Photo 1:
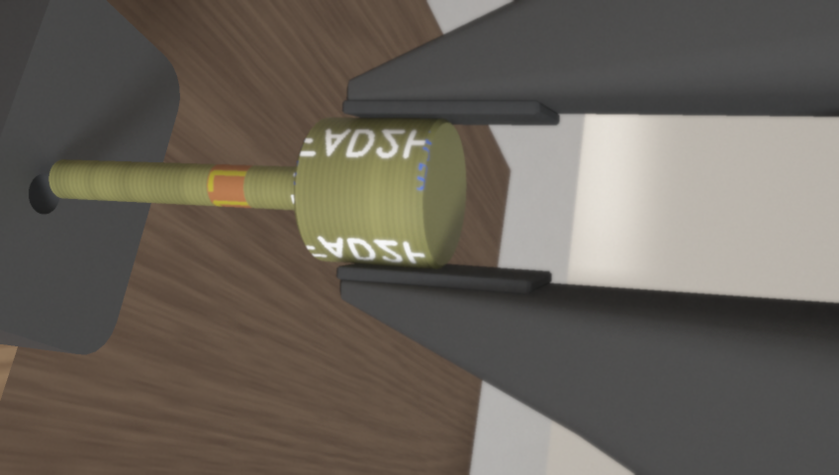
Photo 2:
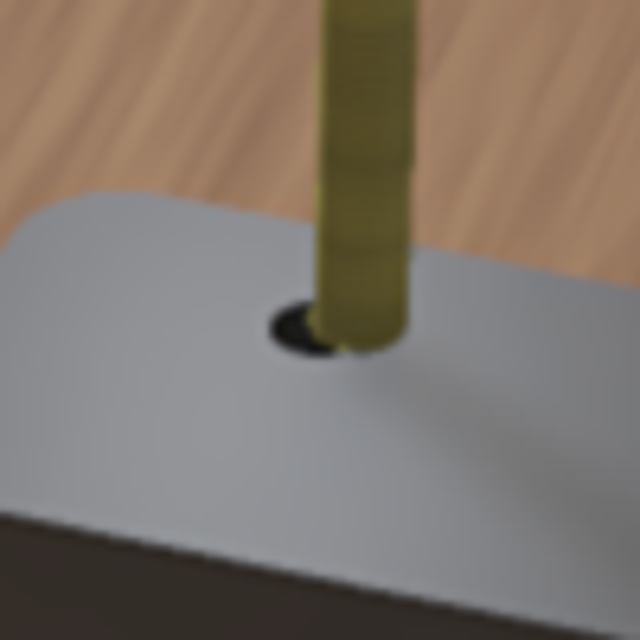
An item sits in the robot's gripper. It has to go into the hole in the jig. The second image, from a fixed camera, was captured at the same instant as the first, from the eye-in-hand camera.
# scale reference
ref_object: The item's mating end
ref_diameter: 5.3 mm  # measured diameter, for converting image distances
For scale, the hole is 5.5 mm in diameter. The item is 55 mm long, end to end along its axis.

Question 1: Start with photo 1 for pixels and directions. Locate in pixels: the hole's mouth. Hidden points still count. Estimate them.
(44, 193)
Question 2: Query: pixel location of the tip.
(62, 178)
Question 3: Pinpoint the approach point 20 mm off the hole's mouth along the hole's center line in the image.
(169, 200)
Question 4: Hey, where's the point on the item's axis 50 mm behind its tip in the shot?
(407, 192)
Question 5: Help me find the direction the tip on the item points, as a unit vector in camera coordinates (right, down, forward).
[-0.94, -0.06, 0.33]
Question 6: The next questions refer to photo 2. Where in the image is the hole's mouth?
(317, 328)
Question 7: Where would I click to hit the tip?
(360, 329)
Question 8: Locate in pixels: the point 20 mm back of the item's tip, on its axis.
(369, 19)
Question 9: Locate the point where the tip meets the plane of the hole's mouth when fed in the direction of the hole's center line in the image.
(359, 347)
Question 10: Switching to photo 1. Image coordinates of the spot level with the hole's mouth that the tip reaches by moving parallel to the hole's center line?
(55, 178)
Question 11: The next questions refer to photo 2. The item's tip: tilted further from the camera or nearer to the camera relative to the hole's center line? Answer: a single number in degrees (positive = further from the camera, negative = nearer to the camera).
0.0
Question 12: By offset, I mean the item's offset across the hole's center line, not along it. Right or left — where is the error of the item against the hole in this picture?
Right
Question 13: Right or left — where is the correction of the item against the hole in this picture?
Left
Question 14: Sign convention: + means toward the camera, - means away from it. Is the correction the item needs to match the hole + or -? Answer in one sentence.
The correction is -.
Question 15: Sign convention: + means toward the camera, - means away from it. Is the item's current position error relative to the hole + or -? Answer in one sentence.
The error is +.
